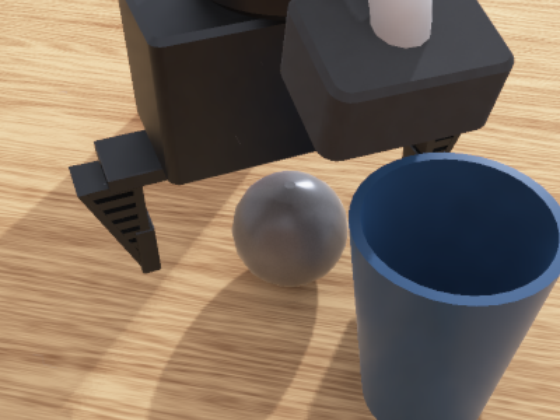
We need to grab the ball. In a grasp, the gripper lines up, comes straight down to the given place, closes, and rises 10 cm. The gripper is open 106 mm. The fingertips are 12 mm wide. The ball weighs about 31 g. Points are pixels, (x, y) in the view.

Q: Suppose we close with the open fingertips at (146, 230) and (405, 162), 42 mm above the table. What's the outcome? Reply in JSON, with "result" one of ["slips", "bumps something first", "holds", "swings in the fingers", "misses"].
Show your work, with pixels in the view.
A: Way in: clear.
The fingers overlap it by 4 mm from their tips.
They meet a corner or a slope.
That's too steep for friction to hold.
Answer: {"result": "slips"}
